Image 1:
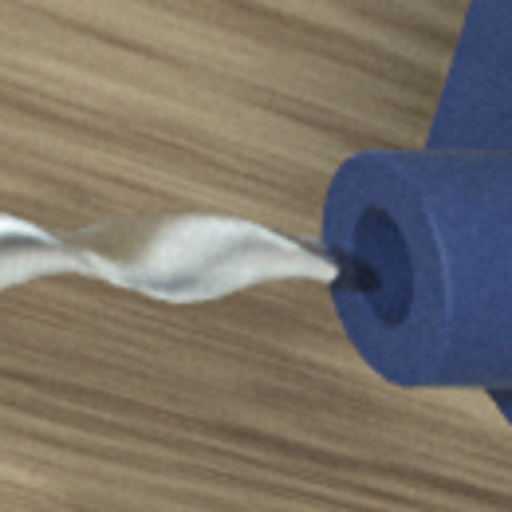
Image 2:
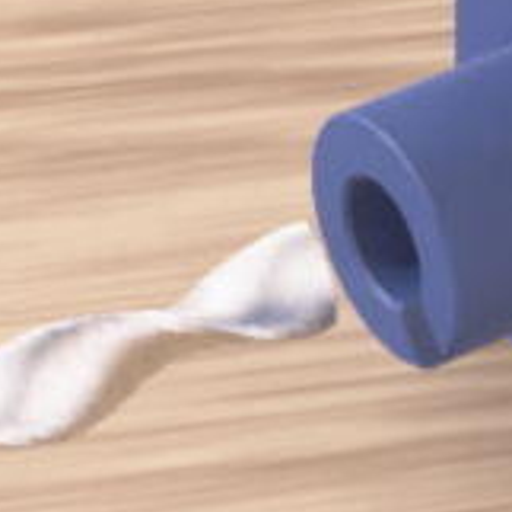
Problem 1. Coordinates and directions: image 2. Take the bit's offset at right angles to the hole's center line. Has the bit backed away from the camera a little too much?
Yes
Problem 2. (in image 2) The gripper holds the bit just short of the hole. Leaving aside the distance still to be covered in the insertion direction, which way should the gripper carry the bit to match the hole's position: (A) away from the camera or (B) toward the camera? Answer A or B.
B
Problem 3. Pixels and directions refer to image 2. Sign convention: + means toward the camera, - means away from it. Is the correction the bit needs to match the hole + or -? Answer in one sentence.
The correction is +.
